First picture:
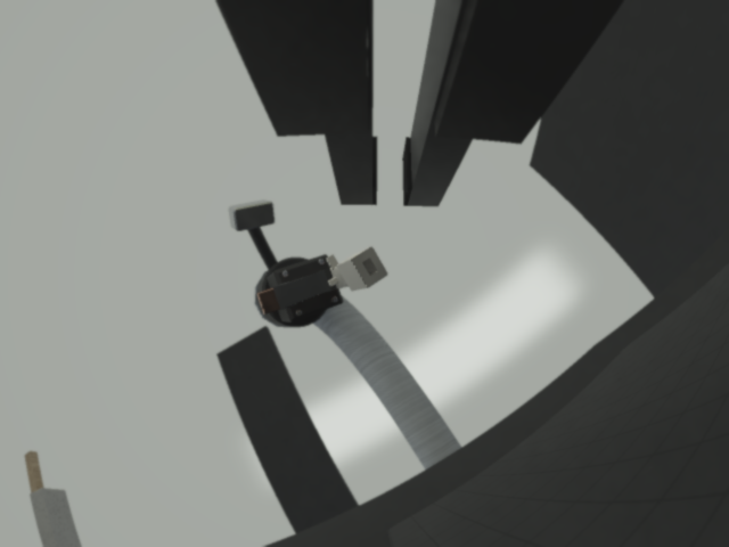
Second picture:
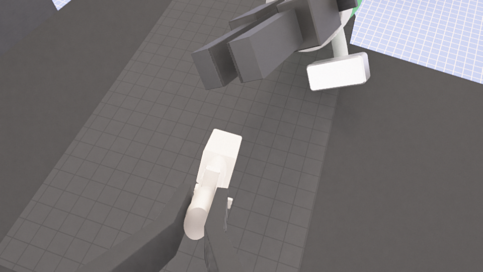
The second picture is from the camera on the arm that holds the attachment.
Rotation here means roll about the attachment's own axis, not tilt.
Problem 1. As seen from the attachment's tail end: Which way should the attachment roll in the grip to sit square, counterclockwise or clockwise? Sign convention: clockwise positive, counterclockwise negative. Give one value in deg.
-12.2
